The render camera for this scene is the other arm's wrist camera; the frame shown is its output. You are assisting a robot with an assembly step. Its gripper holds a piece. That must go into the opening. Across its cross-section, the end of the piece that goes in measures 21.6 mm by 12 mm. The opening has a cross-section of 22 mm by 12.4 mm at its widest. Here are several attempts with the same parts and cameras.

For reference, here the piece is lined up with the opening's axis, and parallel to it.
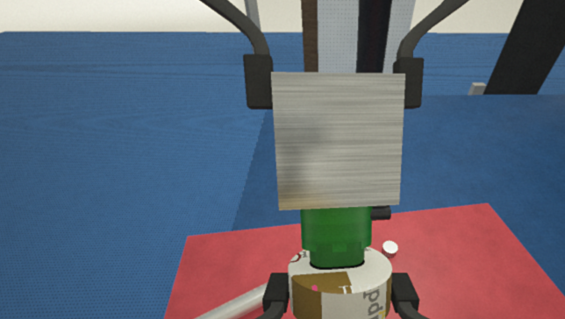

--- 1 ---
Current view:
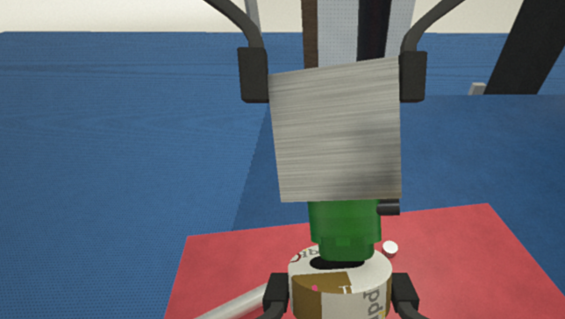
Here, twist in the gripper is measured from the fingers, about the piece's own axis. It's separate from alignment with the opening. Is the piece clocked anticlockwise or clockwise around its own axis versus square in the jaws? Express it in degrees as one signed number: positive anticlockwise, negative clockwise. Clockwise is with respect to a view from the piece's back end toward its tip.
-18

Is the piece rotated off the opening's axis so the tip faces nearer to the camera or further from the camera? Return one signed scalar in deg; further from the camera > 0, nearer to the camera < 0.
-1
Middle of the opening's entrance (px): (337, 261)
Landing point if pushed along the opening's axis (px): (346, 261)
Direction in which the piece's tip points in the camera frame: [0.08, 0.98, 0.19]

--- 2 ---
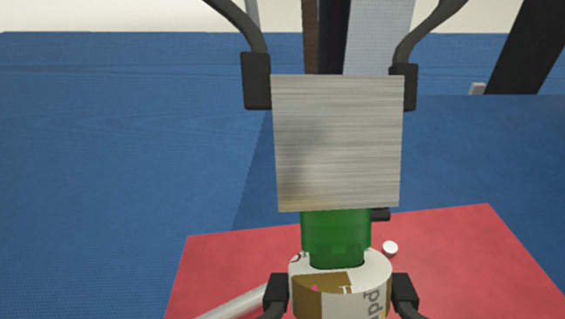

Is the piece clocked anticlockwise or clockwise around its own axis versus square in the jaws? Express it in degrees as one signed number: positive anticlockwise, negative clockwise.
-9

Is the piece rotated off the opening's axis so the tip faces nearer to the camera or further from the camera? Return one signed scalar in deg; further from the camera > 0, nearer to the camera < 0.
0
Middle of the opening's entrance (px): (337, 261)
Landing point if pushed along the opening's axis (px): (336, 261)
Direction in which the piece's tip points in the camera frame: [0.02, 0.98, 0.22]

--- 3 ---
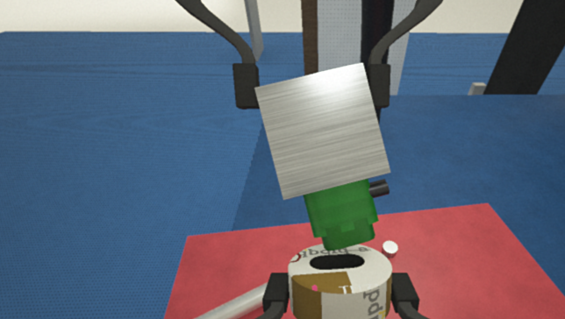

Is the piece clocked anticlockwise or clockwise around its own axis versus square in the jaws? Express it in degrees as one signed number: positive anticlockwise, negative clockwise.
-1

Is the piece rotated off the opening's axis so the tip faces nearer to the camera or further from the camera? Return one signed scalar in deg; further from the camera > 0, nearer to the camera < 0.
-12
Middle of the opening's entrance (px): (337, 261)
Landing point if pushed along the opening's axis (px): (350, 255)
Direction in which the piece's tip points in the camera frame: [0.25, 0.97, 0.01]

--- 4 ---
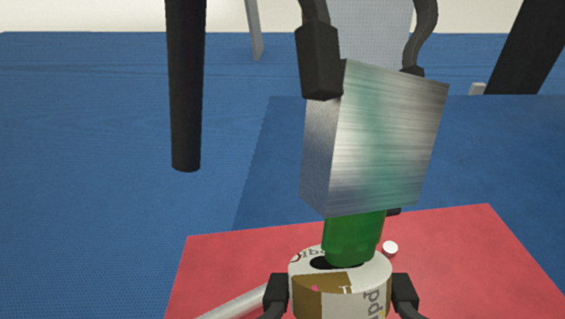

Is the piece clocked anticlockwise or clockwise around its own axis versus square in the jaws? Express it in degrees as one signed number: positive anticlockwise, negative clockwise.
-16

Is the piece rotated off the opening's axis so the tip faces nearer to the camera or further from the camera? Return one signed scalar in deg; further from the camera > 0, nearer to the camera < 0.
7
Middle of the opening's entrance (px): (337, 261)
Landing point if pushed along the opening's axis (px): (349, 260)
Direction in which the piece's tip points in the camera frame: [-0.13, 0.93, 0.35]

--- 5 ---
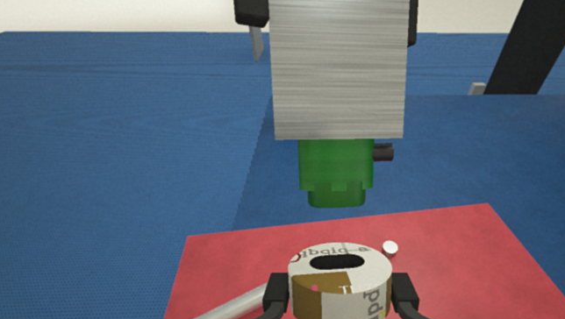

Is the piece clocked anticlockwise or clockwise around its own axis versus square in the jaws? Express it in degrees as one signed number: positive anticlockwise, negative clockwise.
-18

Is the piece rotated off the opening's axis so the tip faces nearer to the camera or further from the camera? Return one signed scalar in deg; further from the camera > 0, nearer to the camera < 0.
0
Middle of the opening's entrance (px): (337, 261)
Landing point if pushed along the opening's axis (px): (337, 261)
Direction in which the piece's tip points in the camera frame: [0.01, 0.98, 0.22]

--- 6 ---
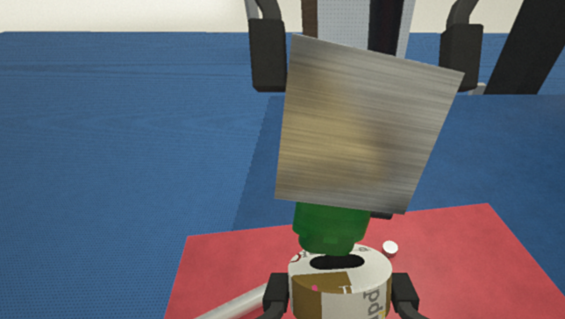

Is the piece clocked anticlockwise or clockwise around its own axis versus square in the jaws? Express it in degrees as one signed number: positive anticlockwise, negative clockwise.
-2

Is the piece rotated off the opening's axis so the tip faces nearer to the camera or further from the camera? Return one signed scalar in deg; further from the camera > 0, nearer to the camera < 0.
18
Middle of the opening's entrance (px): (337, 261)
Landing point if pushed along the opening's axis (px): (325, 262)
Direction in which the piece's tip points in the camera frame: [-0.19, 0.84, 0.51]

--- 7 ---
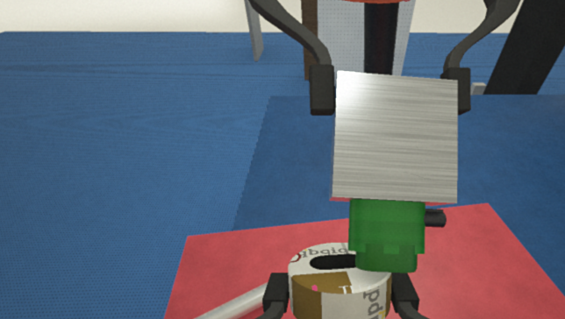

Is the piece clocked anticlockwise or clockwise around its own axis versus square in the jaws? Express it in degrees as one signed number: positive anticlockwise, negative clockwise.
-3

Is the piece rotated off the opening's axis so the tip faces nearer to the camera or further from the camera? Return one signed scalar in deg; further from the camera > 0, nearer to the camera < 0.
-18
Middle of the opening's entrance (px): (337, 261)
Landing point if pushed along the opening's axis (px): (385, 274)
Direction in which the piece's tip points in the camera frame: [-0.05, 0.99, -0.09]
